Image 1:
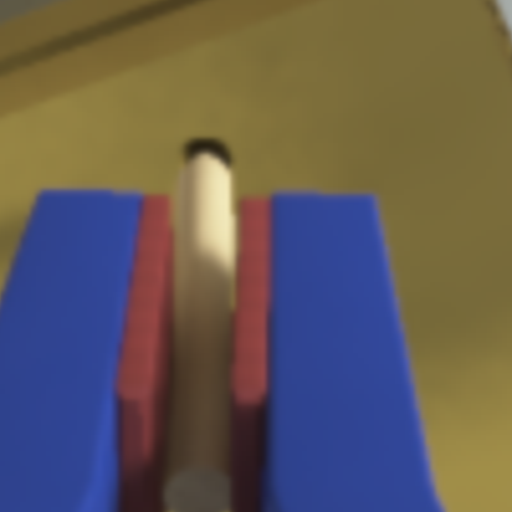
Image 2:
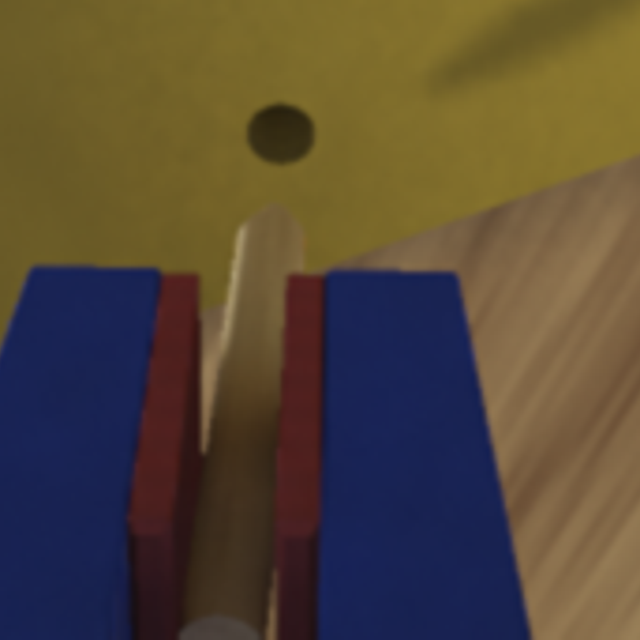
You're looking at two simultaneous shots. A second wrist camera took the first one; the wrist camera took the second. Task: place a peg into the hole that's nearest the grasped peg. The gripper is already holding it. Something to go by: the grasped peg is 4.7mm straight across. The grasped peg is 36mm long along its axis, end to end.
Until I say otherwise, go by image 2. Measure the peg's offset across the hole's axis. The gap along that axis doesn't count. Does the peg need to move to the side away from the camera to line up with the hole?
No
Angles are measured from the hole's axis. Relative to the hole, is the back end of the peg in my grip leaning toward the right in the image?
No
